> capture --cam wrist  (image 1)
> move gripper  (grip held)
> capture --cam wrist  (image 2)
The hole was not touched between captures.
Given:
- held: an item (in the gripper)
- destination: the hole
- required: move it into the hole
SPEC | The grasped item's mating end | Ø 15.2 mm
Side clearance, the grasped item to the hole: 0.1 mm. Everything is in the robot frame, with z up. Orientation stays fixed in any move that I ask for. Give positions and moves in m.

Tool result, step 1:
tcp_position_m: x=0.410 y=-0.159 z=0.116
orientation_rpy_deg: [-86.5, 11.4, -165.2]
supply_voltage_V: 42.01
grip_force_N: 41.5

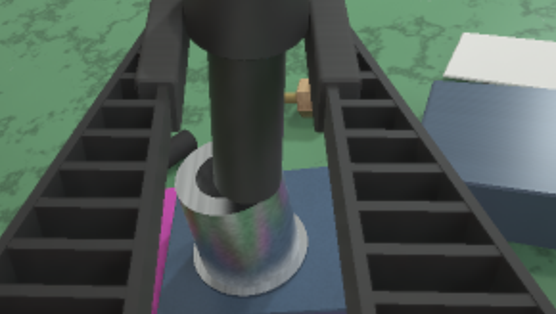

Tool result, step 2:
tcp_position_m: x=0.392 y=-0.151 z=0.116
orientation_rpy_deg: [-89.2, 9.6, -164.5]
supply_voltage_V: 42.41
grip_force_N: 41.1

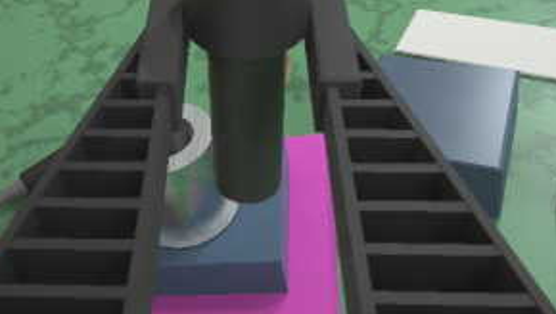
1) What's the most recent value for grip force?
41.1 N
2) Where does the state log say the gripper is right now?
x=0.392 y=-0.151 z=0.116
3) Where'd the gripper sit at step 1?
x=0.410 y=-0.159 z=0.116
